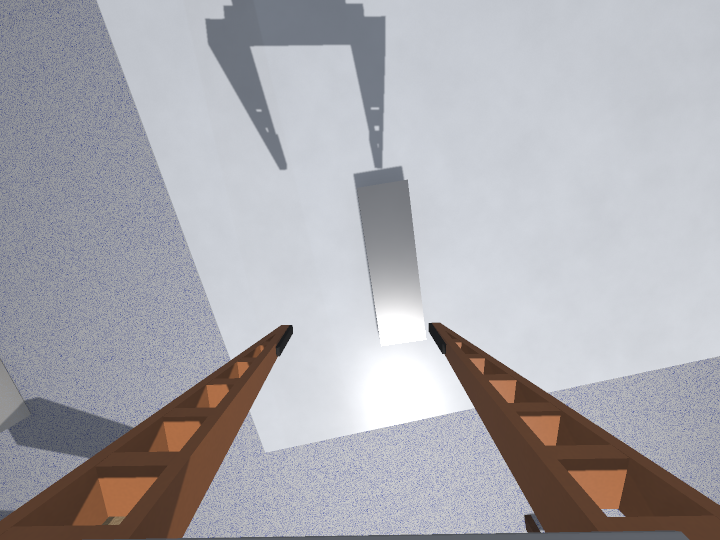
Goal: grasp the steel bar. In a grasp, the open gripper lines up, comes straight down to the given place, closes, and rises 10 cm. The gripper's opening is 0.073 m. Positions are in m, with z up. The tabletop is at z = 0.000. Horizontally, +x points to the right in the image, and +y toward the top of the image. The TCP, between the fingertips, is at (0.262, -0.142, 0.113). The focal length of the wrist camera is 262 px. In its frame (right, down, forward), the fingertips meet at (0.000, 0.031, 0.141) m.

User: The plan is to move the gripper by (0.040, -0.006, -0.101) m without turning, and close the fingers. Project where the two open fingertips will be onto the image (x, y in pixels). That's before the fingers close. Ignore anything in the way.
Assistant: (363, 289) and (442, 287)

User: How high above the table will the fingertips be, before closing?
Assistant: 0.012 m

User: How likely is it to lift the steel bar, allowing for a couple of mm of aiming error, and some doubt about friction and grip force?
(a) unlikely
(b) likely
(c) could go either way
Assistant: c
